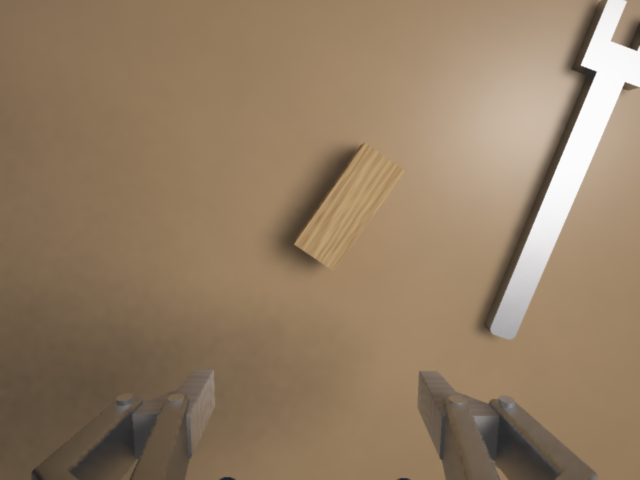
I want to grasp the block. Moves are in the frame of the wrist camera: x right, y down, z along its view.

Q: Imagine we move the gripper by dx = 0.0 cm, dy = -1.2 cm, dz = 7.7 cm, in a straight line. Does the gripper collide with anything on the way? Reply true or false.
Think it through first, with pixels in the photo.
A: Path of the gripper's tip: (316, 389) to (316, 317)
Height above the table: 7.2 cm to -0.5 cm
After 7.3 cm, a finger hits the table at (235, 306).
Answer: true
